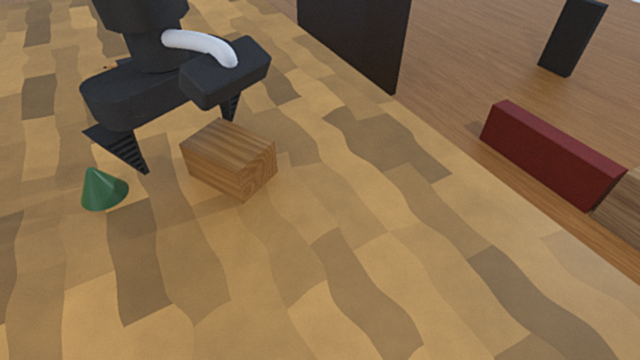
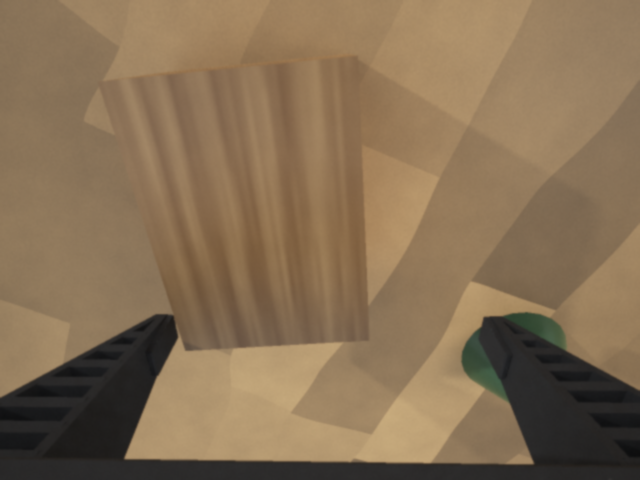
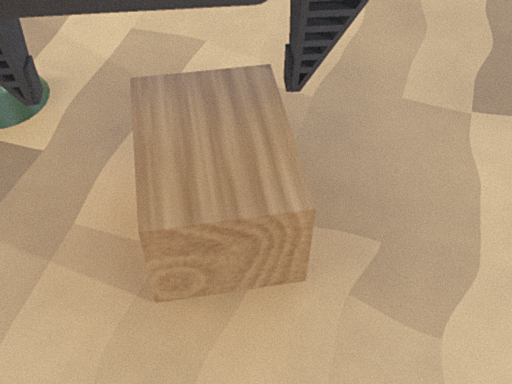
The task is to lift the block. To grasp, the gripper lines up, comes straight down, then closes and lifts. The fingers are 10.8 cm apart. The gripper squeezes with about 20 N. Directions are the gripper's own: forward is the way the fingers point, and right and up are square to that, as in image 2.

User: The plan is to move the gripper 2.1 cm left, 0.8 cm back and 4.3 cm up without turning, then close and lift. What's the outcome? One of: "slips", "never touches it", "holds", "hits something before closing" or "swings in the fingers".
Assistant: holds

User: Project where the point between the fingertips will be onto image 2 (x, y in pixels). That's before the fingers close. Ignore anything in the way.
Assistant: [255, 226]

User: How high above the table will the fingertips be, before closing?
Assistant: 4.4 cm
